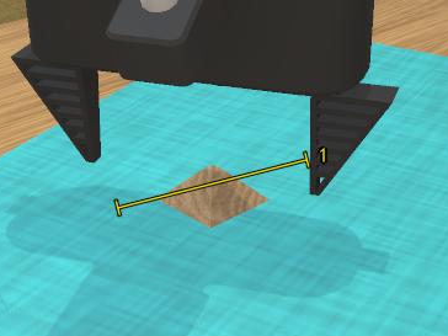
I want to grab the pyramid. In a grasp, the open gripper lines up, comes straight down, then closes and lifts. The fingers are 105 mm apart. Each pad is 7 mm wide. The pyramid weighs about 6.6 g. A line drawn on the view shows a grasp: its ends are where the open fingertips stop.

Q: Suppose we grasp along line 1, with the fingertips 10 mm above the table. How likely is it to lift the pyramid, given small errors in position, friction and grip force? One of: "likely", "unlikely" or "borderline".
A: unlikely
